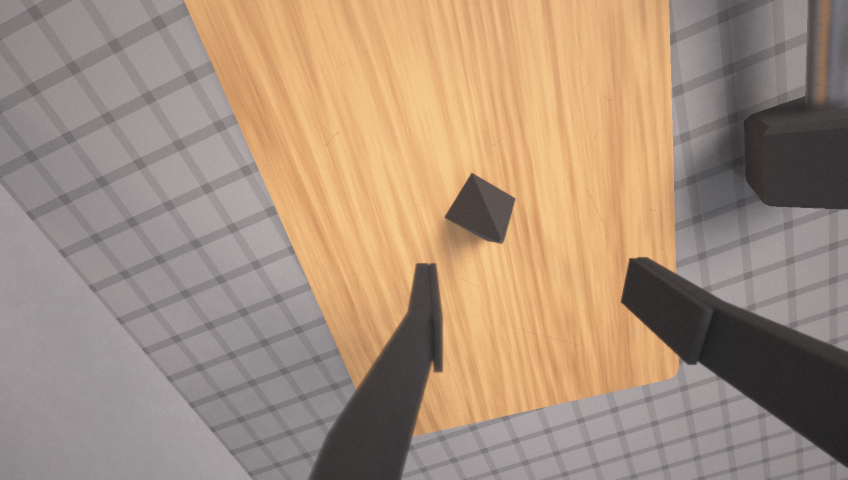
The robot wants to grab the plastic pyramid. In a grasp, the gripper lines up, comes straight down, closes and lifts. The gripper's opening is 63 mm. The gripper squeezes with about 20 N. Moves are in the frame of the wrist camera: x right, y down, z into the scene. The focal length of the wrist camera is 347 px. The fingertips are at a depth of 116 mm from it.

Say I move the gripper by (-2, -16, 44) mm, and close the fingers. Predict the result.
It's held firmly, and lifts cleanly.
